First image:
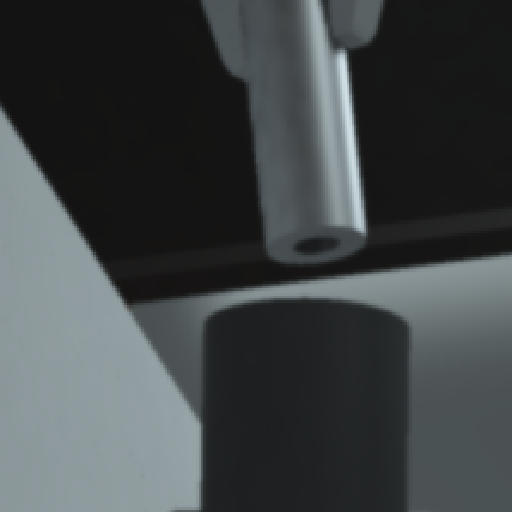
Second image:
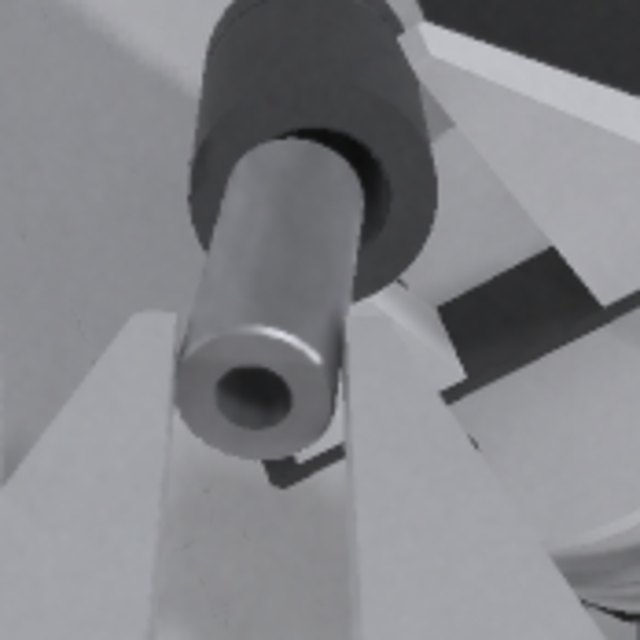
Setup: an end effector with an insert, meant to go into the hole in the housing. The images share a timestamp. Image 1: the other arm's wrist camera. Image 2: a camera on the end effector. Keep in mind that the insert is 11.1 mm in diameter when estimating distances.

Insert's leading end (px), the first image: (316, 245)
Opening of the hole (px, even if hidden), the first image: (306, 330)
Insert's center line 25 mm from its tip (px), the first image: (290, 19)
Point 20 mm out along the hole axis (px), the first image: (309, 141)
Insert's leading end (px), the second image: (294, 201)
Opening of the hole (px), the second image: (313, 199)
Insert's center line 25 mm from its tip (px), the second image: (257, 379)
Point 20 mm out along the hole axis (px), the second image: (316, 305)
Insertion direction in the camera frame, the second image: [0.00, -0.54, 0.84]
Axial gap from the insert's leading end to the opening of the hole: 10.8 mm
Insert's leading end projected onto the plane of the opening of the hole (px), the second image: (294, 149)
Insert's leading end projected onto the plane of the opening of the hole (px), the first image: (315, 343)
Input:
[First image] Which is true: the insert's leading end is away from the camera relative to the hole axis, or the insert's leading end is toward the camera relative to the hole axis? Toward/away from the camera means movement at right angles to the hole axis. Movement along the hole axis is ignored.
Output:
Away
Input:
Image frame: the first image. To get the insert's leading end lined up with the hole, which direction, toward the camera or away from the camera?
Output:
Toward
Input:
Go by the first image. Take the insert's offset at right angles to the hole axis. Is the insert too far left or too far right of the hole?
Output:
right
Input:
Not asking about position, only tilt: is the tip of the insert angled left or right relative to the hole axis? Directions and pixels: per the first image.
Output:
Right
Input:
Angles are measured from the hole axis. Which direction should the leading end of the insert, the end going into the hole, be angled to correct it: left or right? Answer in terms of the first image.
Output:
left
